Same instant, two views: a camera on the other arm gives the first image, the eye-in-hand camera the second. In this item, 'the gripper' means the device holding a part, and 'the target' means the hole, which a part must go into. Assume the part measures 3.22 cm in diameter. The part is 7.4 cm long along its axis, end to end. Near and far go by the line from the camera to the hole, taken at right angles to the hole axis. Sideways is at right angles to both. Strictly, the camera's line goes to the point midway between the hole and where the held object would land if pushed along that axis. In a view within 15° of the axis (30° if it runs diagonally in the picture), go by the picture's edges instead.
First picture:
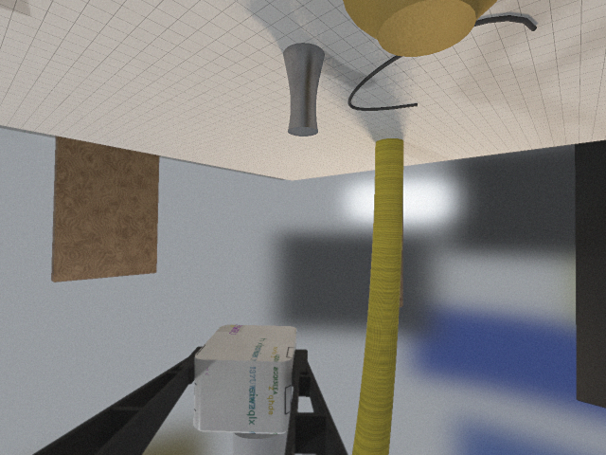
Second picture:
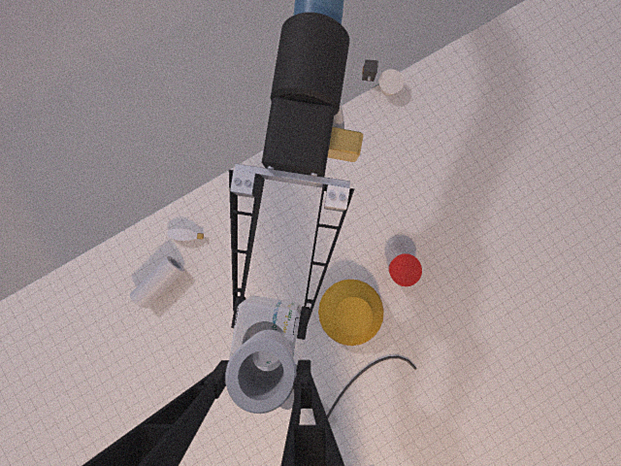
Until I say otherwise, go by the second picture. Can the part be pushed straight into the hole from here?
Not yet. Swing the part's back end 13° away from the camera, pivoting on its leading end. Shift the part 0.52 cm left and 0.06 cm towards the camera. Then push it straight in.
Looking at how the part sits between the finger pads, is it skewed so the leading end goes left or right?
Left
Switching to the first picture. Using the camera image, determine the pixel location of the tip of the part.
[262, 425]
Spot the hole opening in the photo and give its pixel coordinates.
[253, 402]
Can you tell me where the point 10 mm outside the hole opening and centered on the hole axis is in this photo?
[253, 420]
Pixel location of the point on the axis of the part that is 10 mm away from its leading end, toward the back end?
[262, 446]
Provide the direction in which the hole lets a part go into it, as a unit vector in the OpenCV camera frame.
[0.02, -1.00, 0.00]
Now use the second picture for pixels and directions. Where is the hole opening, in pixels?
[264, 344]
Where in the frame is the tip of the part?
[268, 354]
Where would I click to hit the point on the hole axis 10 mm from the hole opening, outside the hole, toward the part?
[262, 348]
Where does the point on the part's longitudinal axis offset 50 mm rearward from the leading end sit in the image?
[264, 366]
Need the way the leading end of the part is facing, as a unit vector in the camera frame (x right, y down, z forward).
[-0.09, 0.25, 0.96]
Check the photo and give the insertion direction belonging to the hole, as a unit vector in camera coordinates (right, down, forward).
[0.01, 0.05, 1.00]
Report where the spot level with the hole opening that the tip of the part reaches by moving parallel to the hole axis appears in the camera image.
[270, 348]
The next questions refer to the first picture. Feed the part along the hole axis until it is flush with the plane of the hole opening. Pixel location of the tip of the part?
[263, 400]
